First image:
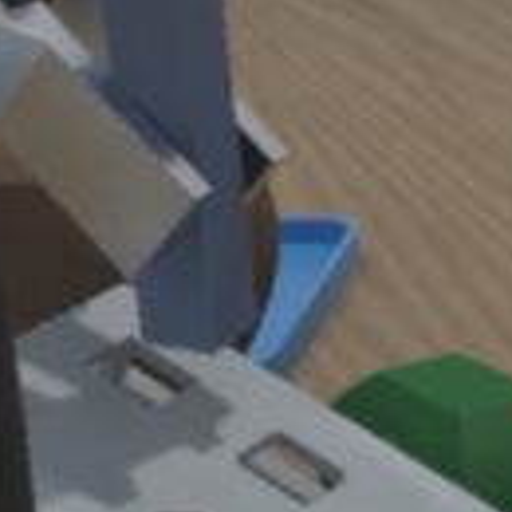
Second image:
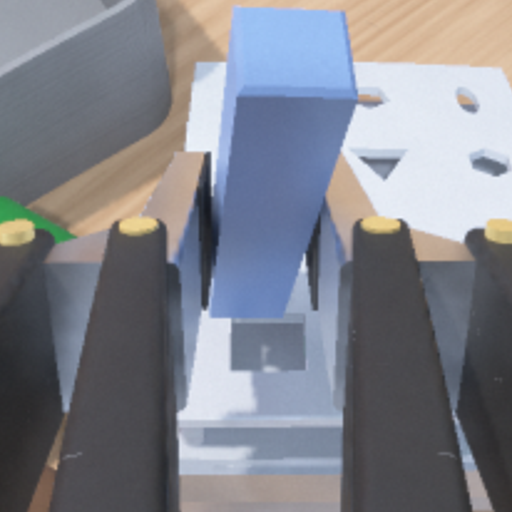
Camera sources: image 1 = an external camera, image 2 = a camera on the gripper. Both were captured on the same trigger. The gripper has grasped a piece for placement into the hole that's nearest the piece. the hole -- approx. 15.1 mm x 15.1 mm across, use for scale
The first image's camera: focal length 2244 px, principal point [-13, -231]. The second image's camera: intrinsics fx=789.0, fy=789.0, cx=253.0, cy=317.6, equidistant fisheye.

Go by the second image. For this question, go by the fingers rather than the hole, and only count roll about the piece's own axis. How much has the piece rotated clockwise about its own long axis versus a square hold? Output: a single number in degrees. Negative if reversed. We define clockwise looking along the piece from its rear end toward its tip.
-3
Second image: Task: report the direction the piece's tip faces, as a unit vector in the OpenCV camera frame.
[-0.10, 0.37, 0.92]
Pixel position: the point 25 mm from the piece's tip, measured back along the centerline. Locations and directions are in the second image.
[257, 225]
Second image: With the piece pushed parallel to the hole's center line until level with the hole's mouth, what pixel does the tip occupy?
[245, 317]
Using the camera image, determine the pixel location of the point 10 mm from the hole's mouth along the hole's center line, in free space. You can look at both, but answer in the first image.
[155, 320]
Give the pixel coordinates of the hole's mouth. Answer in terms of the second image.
[267, 341]
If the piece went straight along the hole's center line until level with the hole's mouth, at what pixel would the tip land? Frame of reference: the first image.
[186, 382]
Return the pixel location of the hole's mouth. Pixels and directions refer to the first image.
[140, 371]
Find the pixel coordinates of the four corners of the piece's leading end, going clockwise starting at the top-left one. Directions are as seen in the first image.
[148, 344], [186, 313], [251, 324], [214, 356]
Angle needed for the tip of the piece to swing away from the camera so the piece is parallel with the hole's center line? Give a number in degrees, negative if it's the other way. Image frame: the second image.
-20
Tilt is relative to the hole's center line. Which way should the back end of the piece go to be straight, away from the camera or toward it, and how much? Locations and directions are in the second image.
Away from the camera, 20 degrees.
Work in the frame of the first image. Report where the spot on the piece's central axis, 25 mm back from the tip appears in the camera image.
[184, 192]
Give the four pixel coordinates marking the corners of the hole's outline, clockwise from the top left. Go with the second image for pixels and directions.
[231, 313], [303, 313], [306, 370], [229, 371]
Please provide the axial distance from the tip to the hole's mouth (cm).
0.94
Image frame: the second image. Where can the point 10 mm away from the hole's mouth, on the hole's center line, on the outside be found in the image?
[268, 307]
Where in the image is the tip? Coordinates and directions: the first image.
[200, 334]
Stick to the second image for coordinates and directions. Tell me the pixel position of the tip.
[244, 285]
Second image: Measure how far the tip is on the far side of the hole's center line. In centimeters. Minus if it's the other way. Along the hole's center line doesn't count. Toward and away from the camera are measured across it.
0.64
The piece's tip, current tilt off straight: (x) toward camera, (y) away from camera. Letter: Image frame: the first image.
x
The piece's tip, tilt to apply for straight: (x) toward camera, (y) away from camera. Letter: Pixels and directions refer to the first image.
y
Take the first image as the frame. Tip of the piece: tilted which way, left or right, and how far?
21° to the right
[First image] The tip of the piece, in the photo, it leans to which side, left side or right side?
right
